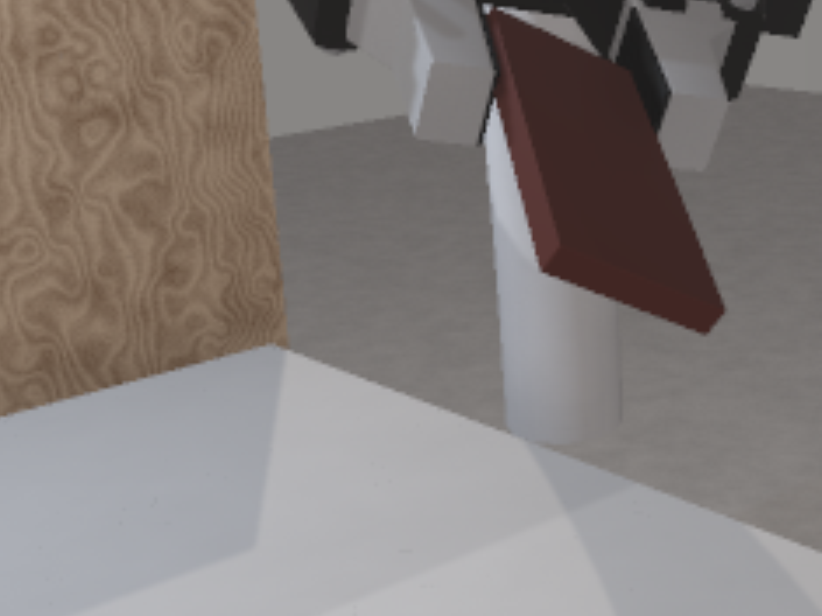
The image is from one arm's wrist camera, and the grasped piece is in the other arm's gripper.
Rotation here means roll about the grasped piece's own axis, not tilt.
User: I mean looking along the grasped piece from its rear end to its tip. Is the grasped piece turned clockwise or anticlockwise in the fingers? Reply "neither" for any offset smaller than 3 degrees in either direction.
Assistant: Anticlockwise

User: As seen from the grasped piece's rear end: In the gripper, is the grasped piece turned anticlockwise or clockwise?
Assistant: Anticlockwise

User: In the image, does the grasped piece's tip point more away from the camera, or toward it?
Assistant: Toward

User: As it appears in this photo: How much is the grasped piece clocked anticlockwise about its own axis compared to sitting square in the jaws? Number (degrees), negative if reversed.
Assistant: -18
